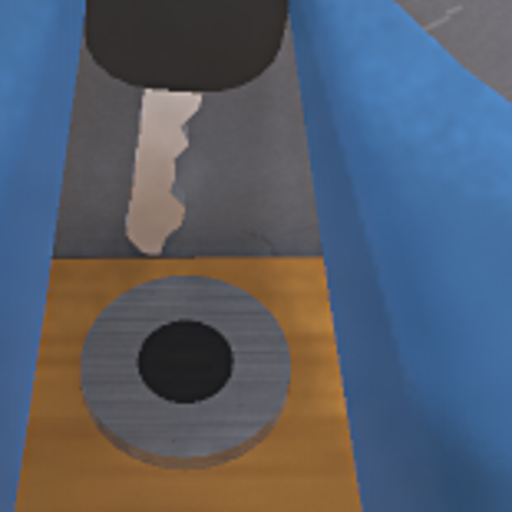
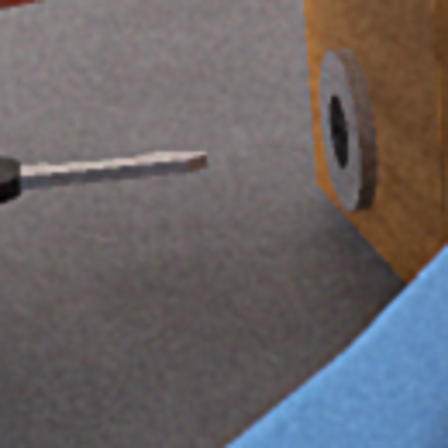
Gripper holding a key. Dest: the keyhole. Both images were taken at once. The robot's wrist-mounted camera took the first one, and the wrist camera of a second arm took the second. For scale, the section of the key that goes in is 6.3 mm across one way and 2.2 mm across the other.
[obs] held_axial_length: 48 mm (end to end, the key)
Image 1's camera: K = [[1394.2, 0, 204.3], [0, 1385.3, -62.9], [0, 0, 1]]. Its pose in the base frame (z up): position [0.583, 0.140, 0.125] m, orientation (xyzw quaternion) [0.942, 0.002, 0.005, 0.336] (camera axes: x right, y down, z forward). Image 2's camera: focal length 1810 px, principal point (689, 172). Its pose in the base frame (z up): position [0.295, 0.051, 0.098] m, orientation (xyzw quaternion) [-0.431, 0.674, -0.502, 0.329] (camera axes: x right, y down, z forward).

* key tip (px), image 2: (206, 158)
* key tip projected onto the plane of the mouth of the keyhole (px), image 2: (345, 142)
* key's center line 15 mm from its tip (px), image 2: (108, 169)
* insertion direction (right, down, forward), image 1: [-0.01, 0.77, 0.63]
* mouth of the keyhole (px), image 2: (338, 131)
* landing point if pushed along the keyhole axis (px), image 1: (154, 355)
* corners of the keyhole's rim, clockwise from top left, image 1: (160, 353), (211, 352), (211, 369), (159, 369)
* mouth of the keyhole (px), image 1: (185, 361)
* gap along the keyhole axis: 22.2 mm
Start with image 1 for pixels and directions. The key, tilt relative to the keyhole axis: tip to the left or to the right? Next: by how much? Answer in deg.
left, 6°
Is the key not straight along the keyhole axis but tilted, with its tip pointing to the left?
yes
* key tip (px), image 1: (151, 246)
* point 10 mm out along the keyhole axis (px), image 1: (185, 314)
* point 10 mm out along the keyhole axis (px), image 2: (278, 138)
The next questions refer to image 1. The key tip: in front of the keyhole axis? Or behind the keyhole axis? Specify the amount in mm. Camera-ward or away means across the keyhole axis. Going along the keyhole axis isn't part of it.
behind, 1.0 mm
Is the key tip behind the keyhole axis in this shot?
yes
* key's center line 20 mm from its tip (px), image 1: (168, 130)
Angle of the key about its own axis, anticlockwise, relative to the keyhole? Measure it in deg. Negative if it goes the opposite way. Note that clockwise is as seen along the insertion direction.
0
